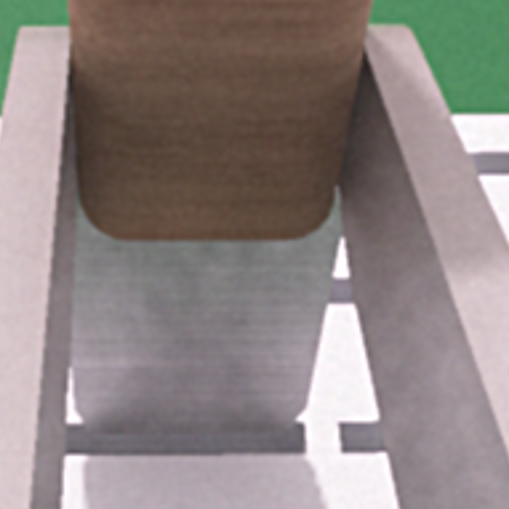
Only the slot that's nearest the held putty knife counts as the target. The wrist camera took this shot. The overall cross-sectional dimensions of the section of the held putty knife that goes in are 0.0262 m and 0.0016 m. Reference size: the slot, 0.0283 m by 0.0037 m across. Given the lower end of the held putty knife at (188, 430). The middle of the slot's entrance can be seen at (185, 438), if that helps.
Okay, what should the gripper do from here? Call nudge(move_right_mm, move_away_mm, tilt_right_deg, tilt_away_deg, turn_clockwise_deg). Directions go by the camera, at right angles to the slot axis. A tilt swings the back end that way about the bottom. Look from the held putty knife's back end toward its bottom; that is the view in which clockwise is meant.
nudge(-0.3, -0.4, 0, 0, 0)
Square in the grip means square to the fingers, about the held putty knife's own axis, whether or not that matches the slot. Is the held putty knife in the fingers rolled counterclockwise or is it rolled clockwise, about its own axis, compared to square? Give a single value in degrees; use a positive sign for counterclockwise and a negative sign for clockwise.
0
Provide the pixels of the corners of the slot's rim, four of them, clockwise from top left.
(64, 422), (305, 420), (308, 454), (63, 456)
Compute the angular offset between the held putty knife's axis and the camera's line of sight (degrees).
21°
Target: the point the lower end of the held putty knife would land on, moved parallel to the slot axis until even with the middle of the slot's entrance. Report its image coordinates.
(188, 434)
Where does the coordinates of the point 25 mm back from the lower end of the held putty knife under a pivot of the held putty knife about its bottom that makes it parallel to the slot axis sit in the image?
(194, 334)
